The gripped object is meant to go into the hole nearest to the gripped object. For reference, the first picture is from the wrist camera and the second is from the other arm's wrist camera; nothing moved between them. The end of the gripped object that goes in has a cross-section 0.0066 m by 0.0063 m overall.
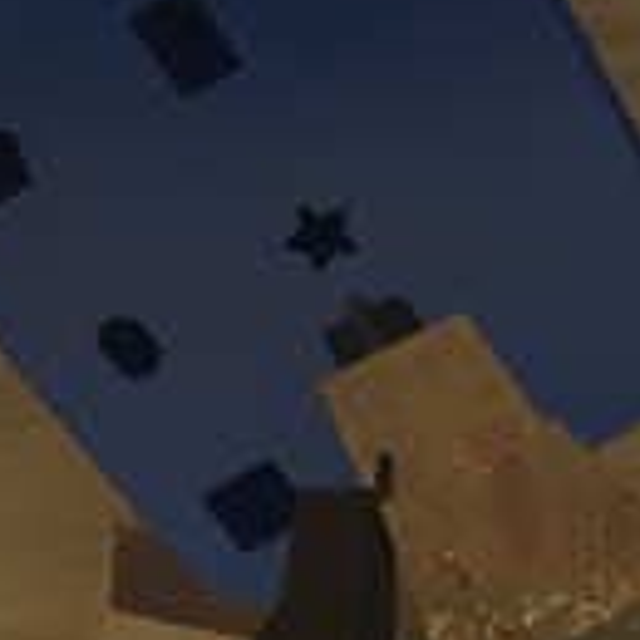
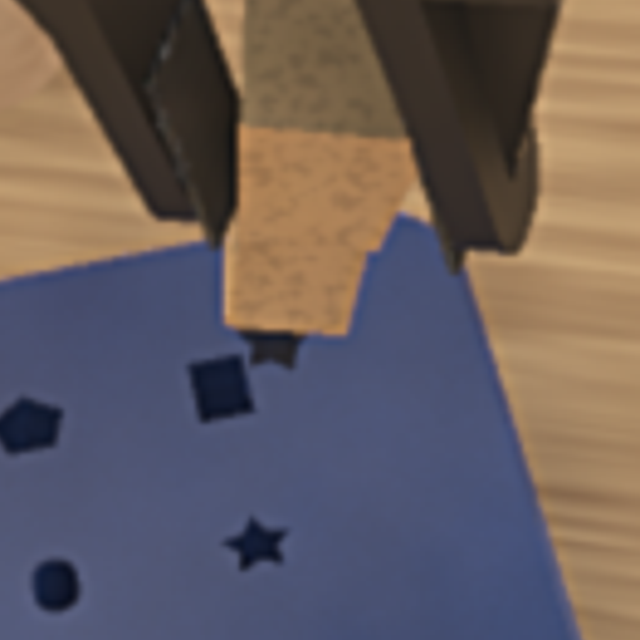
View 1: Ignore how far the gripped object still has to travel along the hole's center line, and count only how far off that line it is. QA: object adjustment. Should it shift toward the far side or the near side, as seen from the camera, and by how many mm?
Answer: Far side, 4.3 mm
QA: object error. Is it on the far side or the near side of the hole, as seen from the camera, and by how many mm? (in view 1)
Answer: Near side, 4.3 mm
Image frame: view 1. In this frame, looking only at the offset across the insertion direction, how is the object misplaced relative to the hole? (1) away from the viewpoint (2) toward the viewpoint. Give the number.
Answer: 2
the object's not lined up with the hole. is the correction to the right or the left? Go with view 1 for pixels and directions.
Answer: to the left
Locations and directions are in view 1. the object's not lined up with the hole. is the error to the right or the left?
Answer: to the right
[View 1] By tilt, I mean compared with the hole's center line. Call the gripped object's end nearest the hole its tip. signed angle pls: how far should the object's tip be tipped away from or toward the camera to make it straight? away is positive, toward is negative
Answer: +6°
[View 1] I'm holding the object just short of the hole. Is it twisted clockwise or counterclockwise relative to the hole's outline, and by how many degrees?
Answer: Clockwise, 11 degrees.
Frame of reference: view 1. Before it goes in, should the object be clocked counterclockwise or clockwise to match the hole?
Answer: counterclockwise
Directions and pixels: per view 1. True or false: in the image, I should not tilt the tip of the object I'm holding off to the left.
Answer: True
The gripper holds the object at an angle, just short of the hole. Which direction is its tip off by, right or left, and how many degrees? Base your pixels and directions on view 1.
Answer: Left, 14 degrees
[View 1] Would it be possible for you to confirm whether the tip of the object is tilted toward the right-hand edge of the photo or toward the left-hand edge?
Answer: It is tilted toward the left-hand edge.
